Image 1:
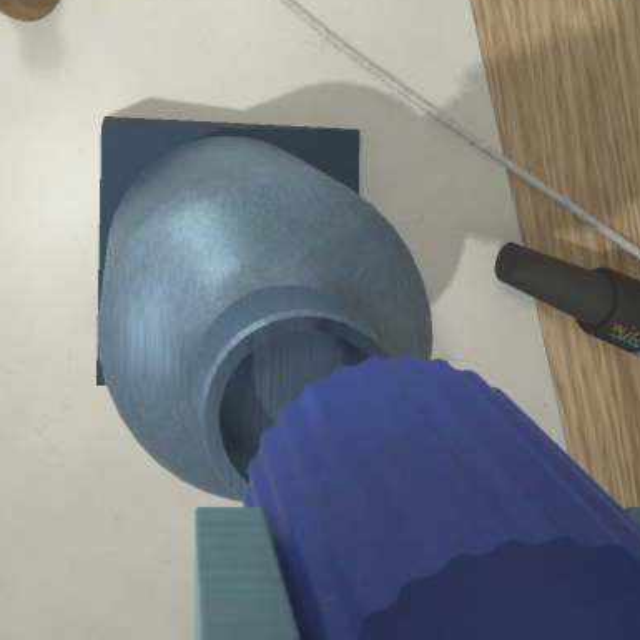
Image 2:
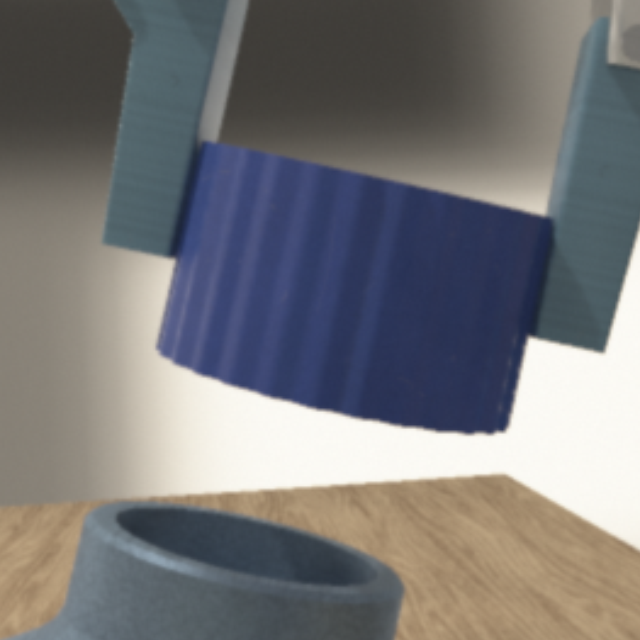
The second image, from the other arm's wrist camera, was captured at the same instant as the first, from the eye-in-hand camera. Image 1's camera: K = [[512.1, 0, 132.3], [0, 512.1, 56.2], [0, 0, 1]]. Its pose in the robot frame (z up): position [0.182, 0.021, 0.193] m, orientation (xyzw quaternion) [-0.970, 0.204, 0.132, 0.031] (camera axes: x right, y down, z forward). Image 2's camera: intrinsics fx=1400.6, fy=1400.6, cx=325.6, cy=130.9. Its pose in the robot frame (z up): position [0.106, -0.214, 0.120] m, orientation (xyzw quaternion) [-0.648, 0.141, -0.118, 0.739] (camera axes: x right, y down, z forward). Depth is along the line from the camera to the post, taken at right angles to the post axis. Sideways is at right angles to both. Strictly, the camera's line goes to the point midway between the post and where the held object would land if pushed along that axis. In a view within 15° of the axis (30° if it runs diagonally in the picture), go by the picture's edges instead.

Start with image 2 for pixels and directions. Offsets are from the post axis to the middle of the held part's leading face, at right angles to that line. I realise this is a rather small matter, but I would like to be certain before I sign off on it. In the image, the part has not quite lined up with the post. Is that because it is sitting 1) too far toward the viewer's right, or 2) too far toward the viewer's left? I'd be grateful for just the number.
1
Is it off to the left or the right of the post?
right
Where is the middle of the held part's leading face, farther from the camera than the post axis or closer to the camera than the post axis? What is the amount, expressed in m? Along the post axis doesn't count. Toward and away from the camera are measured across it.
Farther, 0.0021 m
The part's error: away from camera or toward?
Away from the camera.
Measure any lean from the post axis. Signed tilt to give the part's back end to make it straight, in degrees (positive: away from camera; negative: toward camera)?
+3°
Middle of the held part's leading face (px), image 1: (396, 503)
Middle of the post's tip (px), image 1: (306, 418)
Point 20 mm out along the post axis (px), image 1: (352, 512)
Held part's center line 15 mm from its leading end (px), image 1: (462, 620)
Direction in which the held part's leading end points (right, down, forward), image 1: [-0.01, -0.06, 1.00]
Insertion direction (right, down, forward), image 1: [0.00, 0.00, 1.00]
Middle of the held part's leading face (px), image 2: (332, 385)
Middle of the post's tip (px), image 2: (246, 544)
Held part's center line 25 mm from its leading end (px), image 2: (374, 193)
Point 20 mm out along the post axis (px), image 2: (282, 384)
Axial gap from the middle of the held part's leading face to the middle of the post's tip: 0.0212 m
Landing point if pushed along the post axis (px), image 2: (295, 551)
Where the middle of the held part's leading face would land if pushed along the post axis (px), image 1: (338, 406)
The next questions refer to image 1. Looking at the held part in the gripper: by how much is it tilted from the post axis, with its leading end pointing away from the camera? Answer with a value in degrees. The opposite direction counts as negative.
-3
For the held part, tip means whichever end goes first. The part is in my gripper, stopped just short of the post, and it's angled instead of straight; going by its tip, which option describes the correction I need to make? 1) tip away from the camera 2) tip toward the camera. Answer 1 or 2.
1
